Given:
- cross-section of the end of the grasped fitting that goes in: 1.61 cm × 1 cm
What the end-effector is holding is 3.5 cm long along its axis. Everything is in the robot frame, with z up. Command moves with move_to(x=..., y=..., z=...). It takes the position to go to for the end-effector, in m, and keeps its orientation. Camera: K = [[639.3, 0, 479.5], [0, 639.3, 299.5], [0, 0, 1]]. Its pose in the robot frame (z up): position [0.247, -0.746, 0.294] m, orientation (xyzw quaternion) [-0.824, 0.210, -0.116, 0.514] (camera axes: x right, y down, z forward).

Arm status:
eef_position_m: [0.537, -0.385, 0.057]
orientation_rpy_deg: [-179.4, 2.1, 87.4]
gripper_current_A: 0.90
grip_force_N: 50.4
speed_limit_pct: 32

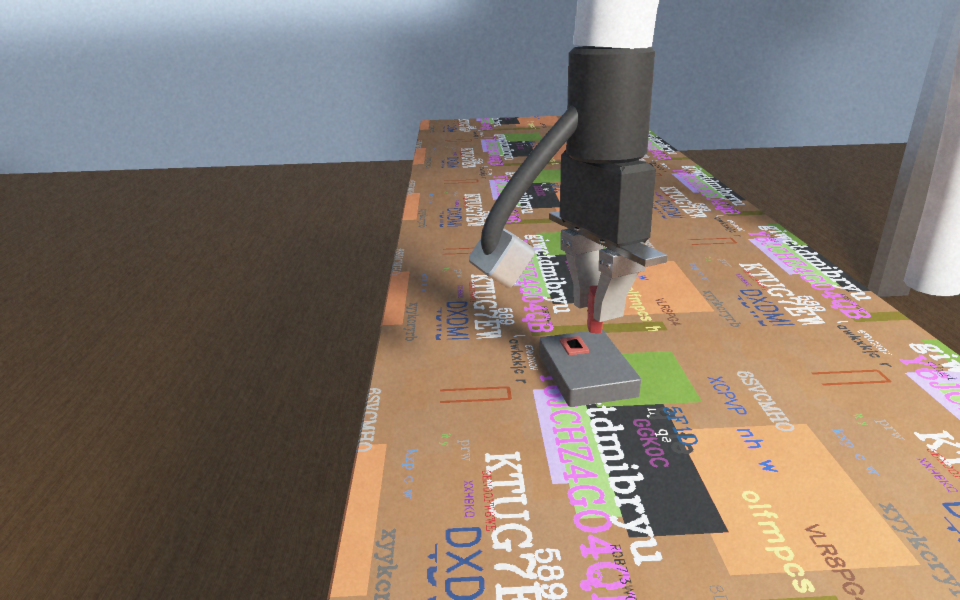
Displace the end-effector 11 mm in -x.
move_to(x=0.526, y=-0.385, z=0.057)
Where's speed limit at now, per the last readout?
32%
